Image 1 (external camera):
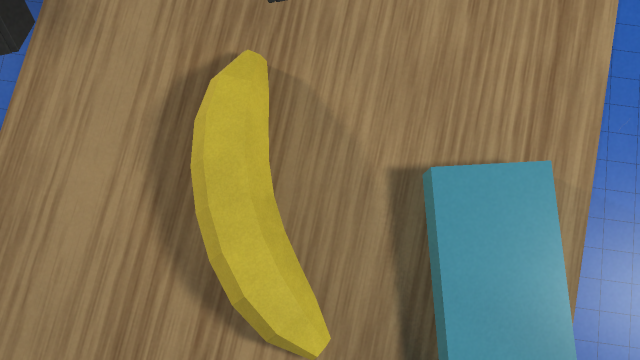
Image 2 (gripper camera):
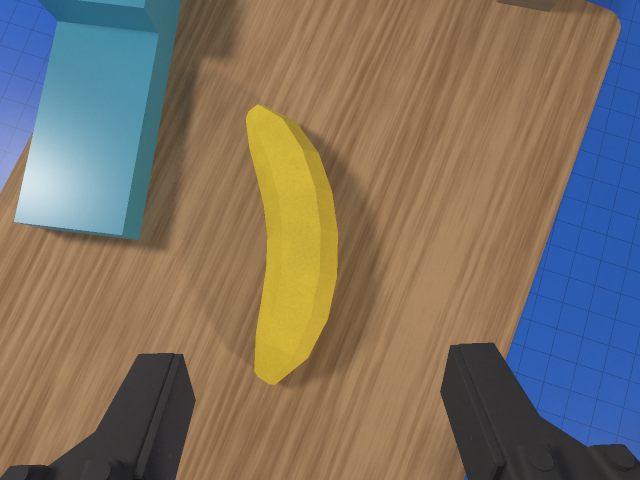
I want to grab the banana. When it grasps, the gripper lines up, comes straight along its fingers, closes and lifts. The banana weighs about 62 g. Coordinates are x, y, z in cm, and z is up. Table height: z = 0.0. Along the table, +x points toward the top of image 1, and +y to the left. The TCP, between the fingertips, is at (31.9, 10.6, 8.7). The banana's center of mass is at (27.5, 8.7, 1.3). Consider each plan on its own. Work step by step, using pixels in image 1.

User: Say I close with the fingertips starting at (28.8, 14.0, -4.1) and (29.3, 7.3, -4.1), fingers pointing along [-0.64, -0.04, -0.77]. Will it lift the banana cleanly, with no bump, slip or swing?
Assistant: Open fingertips: (156, 189) and (289, 180)
Their height above the table: -4.1 cm
Way in: a finger hits the table at (284, 62).
Answer: No

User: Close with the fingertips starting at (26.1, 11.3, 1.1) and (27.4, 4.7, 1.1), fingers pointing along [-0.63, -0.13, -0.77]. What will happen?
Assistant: Open fingertips: (183, 237) and (347, 203)
Their height above the table: 1.1 cm
Way in: clear.
The fingers overlap it by 2.9 cm from their tips.
Width at the pads: 3.2 cm
Once gripped, the pads press on it about 5° from head-on.
Weight: about 62 g
Center of mass: (246, 202)
The pads can hold that.
Answer: It's held firmly, and lifts cleanly.

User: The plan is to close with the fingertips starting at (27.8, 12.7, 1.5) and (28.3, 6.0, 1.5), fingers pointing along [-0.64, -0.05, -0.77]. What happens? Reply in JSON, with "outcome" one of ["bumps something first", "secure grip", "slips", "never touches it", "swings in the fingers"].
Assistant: Open fingertips: (145, 194) and (313, 181)
Their height above the table: 1.5 cm
Way in: clear.
The fingers overlap it by 2.3 cm from their tips.
Width at the pads: 3.1 cm
Once gripped, the pads press on it head-on.
Weight: about 62 g
Center of mass: (246, 202)
The pads can hold that.
Answer: {"outcome": "secure grip"}
